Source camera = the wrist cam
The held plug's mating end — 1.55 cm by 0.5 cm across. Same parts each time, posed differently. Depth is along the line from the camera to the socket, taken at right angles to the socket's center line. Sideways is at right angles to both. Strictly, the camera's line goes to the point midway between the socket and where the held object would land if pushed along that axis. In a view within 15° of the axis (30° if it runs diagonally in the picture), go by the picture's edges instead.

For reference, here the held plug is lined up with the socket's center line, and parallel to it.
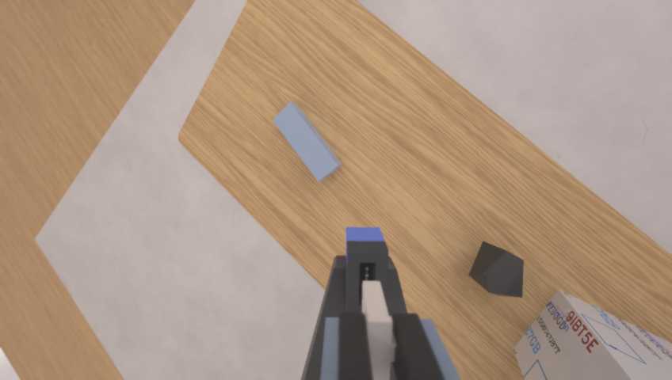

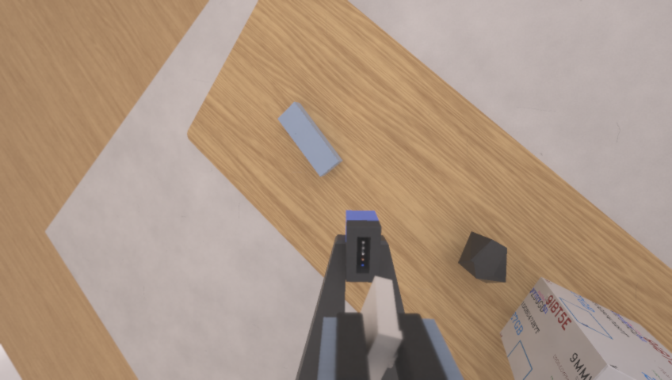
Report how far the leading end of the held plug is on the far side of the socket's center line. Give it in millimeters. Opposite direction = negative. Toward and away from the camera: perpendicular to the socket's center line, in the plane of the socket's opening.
-0.9

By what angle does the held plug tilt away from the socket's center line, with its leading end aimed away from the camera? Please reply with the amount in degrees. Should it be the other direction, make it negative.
-12
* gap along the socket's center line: 30.3 mm

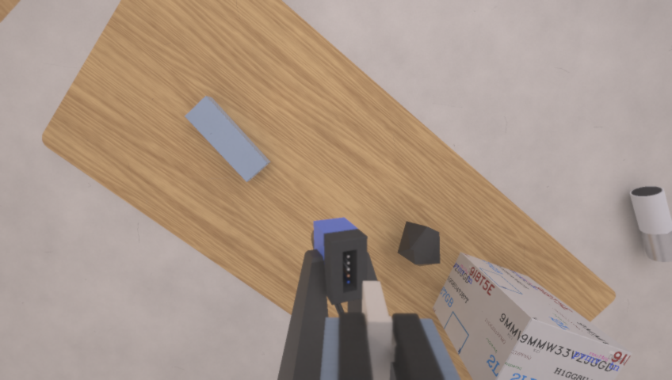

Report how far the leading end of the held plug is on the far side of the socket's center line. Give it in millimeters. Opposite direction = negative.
1.6

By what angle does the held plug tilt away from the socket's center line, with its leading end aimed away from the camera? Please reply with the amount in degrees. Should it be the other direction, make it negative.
12
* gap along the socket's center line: 16.8 mm

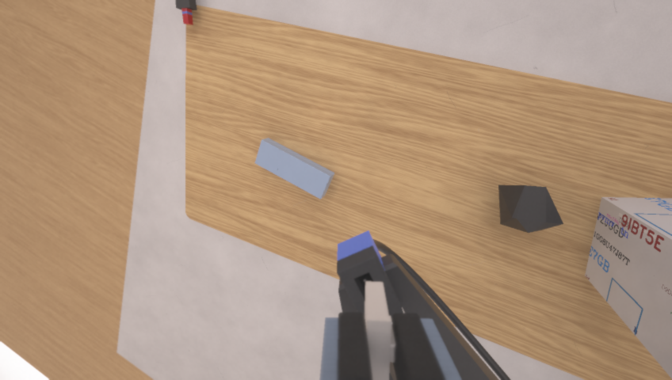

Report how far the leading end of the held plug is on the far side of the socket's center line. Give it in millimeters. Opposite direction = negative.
-1.7

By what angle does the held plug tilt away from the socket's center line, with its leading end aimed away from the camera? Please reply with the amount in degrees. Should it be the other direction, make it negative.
2
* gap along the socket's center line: 7.6 mm

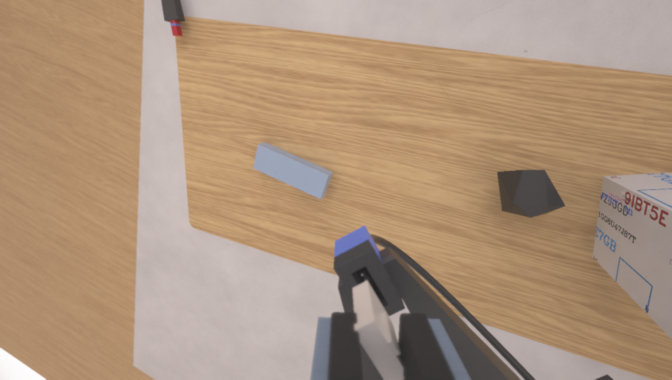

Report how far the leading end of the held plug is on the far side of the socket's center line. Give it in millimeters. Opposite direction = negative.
0.0

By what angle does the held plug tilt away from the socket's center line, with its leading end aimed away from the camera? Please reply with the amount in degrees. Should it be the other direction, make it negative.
0
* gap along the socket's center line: 7.9 mm

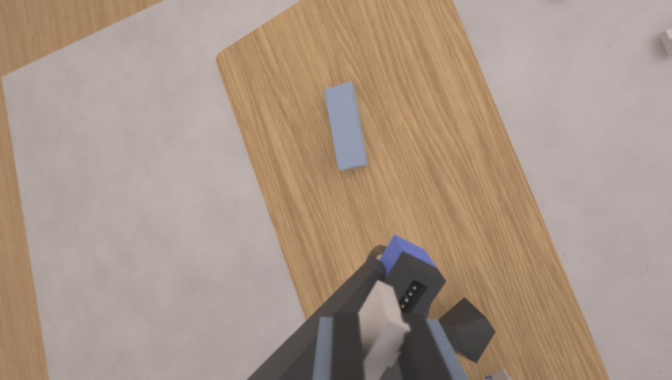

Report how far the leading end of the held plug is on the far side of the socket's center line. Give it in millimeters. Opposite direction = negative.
-5.6

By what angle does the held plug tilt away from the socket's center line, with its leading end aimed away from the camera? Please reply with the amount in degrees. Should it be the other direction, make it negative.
0
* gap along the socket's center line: 4.4 mm

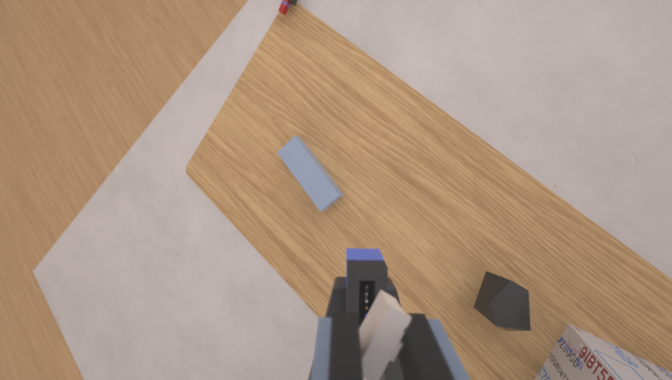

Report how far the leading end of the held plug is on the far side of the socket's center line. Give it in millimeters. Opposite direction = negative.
-0.8

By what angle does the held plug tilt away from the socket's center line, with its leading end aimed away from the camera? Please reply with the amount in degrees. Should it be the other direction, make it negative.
11
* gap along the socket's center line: 10.5 mm

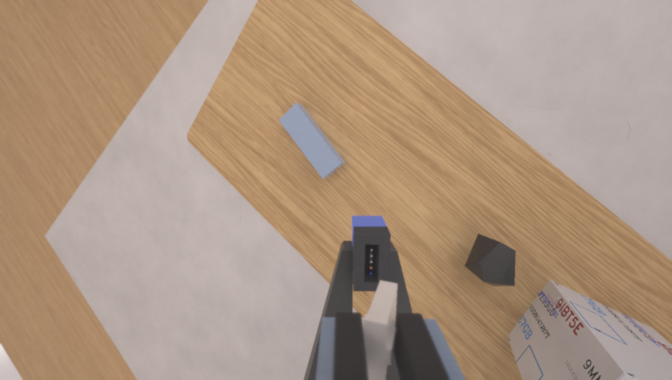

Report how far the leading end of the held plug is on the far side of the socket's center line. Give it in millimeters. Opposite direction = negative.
0.9
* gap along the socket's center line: 25.4 mm
